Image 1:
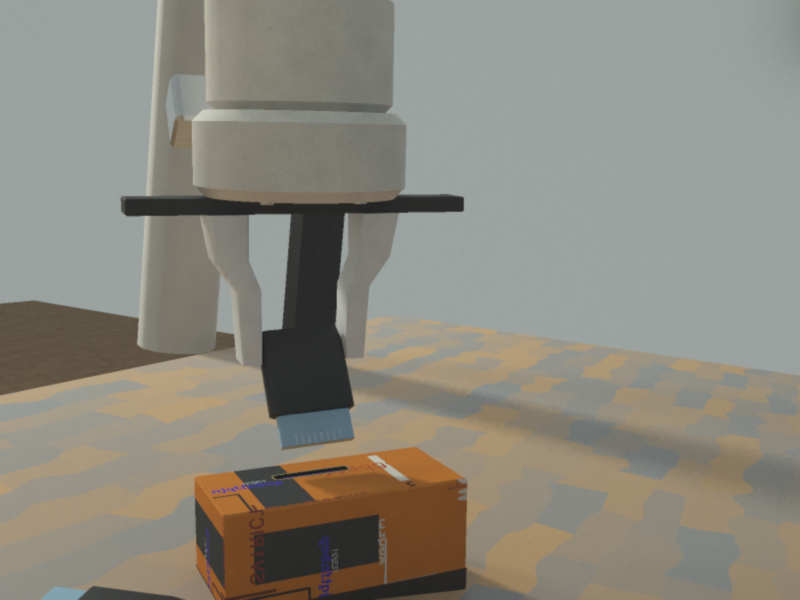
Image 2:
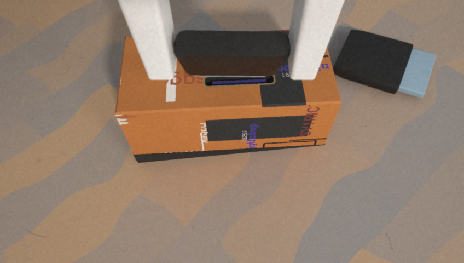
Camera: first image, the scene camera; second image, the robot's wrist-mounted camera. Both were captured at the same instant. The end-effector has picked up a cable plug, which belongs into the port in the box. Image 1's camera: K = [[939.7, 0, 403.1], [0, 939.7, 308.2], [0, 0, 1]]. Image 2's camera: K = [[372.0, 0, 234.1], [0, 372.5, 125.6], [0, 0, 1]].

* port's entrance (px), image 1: (311, 472)
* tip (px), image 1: (318, 444)
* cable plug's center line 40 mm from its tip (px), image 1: (299, 342)
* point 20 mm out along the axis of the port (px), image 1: (310, 419)
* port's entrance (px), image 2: (239, 80)
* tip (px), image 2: (230, 71)
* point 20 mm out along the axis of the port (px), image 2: (240, 45)
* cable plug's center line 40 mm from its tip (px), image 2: (232, 47)
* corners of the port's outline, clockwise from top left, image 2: (204, 77), (272, 74), (274, 82), (205, 86)
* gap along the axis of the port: 9 mm
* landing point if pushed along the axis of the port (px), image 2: (230, 86)
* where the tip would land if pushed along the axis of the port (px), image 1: (318, 468)
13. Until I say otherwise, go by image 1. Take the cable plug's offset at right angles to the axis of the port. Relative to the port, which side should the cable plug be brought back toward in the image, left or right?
Left
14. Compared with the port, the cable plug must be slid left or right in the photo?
Left
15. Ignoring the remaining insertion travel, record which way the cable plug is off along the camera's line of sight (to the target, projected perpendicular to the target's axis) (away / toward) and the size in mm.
Away, 4 mm
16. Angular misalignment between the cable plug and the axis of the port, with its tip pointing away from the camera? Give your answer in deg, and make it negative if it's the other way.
-29
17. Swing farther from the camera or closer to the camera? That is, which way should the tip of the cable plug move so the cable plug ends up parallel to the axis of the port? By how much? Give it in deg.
farther, 29 degrees
